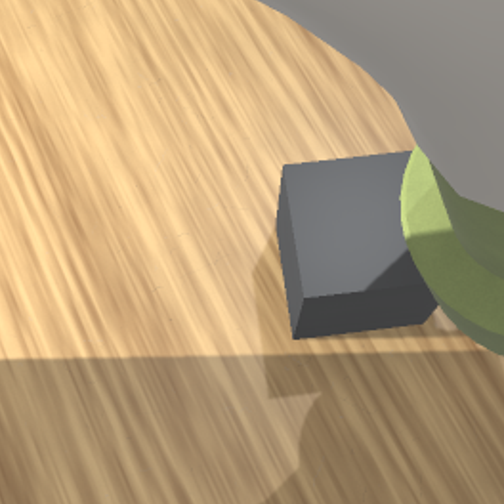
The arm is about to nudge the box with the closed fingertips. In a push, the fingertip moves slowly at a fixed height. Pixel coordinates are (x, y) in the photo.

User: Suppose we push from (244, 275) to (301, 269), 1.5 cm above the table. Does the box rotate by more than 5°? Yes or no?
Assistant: No
